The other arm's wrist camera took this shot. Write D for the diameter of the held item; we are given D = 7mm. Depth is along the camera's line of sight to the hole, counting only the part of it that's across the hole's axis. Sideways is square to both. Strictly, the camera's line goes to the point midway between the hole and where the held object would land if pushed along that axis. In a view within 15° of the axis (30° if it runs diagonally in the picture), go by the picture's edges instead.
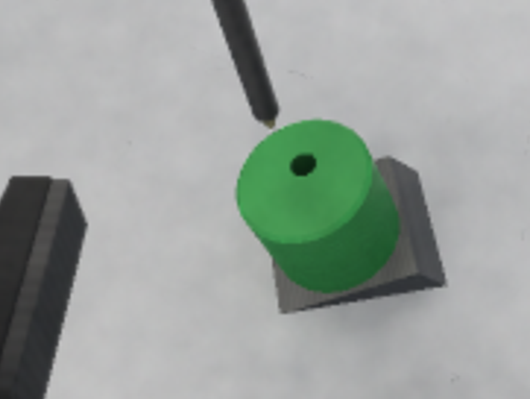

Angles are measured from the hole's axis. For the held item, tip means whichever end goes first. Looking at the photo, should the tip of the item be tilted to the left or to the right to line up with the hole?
To the right.
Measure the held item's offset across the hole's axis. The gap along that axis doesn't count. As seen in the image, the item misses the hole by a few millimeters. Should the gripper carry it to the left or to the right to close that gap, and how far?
To the right, 2.2 mm
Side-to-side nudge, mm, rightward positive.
2.2 mm
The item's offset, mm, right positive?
-2.2 mm
